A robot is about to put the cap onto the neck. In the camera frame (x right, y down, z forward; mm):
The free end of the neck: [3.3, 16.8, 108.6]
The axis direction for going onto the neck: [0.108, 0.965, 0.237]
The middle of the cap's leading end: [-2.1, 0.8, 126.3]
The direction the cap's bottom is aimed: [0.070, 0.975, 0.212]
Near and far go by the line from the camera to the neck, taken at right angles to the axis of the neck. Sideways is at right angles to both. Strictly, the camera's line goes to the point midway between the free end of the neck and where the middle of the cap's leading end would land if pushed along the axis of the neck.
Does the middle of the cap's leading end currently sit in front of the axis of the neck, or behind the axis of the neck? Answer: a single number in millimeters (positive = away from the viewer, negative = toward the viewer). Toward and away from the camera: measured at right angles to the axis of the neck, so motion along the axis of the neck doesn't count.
21

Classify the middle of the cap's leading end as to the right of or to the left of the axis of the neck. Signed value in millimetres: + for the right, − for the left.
-3

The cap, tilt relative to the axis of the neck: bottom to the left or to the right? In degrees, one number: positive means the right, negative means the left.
-2

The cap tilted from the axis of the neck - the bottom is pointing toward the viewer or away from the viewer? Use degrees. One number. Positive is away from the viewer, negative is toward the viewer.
-1
